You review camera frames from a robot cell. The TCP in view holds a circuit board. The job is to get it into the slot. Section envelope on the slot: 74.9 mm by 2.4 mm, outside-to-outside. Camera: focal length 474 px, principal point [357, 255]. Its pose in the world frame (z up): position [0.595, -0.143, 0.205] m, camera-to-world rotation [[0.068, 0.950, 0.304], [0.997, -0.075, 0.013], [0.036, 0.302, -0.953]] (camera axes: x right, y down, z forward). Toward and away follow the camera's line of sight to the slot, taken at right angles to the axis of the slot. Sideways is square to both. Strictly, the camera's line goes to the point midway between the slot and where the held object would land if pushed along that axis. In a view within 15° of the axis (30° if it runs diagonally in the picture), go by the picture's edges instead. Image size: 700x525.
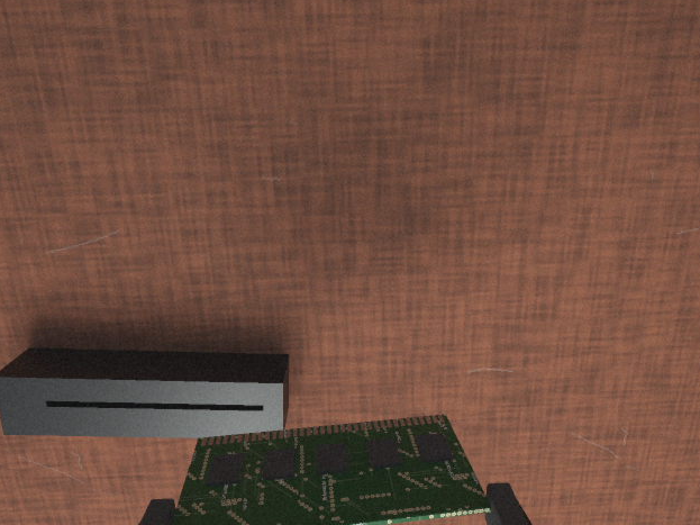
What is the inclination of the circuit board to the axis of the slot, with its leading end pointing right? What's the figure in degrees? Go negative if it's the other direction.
-4
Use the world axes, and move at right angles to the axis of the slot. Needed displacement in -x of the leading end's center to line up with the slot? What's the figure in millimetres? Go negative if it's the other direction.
-4.4
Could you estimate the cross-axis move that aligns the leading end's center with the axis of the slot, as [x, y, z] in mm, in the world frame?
[4.4, -60.8, 0.0]
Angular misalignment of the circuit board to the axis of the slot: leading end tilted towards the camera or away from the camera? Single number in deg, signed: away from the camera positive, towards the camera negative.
3
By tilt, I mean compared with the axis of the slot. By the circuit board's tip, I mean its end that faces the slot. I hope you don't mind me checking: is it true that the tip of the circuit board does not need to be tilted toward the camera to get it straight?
No
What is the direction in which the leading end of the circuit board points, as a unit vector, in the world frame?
[0.02, -0.08, -1.00]
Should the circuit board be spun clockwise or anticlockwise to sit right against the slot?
clockwise
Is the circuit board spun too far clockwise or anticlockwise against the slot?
anticlockwise
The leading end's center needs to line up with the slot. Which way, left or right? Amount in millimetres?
Left, 53.7 mm
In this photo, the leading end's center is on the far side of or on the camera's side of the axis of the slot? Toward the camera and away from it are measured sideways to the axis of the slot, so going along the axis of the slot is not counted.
Camera's side
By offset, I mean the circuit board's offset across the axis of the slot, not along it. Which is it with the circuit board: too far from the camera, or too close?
Too close to the camera, 28.8 mm.
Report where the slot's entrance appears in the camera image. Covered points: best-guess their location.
[156, 406]
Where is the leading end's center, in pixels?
[325, 427]
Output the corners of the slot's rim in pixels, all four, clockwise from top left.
[48, 400], [260, 405], [260, 411], [49, 406]
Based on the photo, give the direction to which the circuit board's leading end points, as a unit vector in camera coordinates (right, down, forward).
[-0.12, -0.28, 0.95]
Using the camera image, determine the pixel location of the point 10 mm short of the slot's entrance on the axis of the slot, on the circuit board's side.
[144, 424]
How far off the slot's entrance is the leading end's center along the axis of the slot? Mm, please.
24.9 mm
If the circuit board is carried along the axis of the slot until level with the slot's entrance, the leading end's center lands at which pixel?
[327, 381]
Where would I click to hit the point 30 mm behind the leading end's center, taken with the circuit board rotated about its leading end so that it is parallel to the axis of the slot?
[321, 508]
